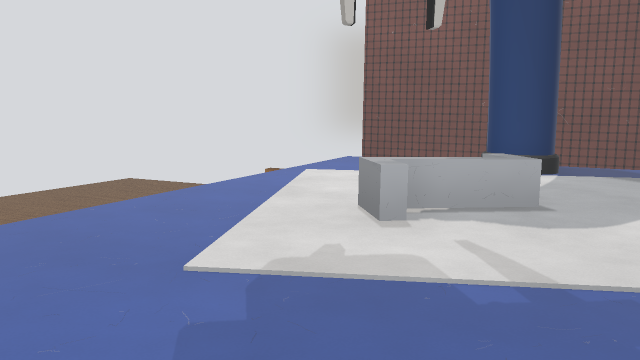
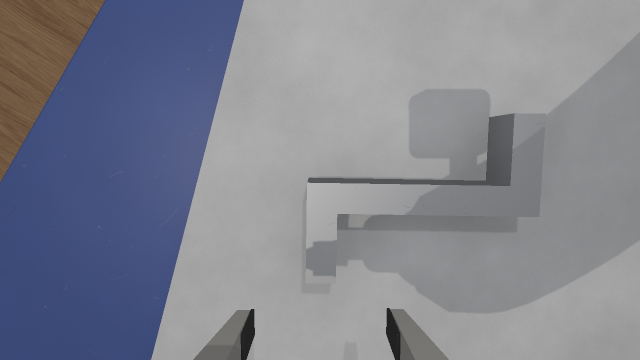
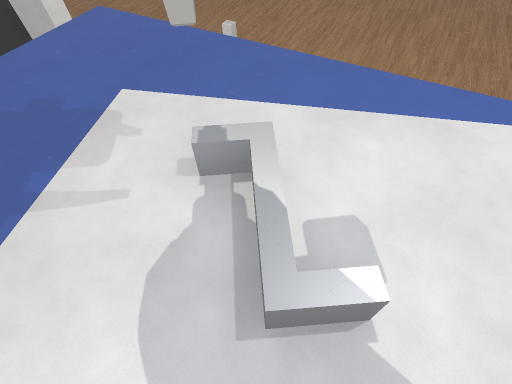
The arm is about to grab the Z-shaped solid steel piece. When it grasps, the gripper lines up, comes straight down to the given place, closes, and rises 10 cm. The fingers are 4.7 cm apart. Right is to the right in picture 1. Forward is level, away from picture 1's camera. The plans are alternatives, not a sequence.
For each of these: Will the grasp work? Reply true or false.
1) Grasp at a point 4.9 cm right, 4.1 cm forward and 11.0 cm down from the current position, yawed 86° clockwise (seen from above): true
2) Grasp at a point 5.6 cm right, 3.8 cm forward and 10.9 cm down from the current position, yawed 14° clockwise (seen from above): false
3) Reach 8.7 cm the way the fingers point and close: false
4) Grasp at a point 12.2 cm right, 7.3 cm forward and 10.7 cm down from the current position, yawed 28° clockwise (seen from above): false
